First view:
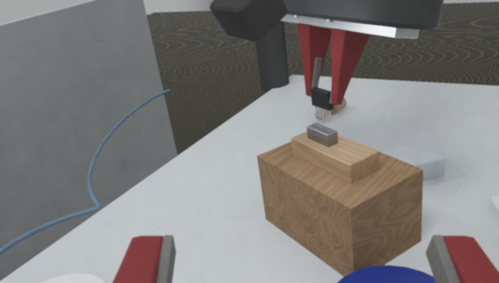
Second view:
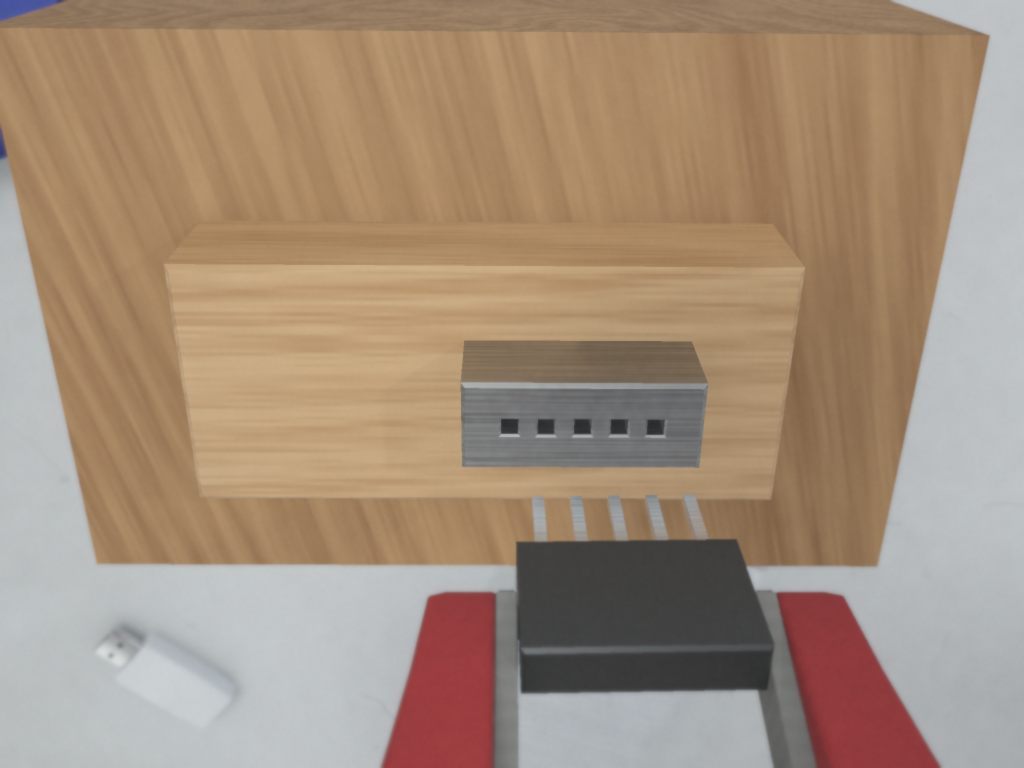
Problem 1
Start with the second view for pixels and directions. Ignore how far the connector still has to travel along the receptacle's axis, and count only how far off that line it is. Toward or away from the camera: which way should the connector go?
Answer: Toward the camera
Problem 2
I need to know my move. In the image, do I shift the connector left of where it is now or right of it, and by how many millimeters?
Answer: Left of it, 1.8 mm
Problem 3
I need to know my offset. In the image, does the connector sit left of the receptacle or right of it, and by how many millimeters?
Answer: Right of it, 1.8 mm
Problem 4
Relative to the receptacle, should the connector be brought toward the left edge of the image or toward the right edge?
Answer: It should be brought toward the left edge.
